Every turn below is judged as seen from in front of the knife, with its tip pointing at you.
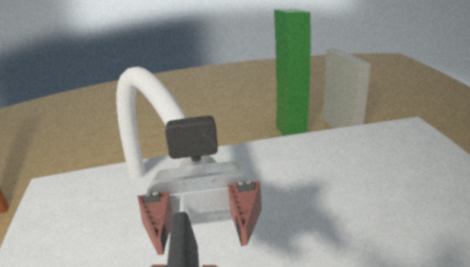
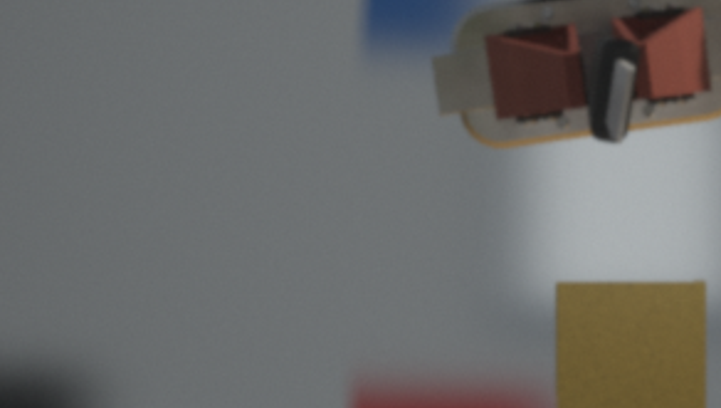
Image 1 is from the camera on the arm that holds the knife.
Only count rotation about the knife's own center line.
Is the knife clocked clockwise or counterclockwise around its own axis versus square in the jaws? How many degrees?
clockwise, 17°
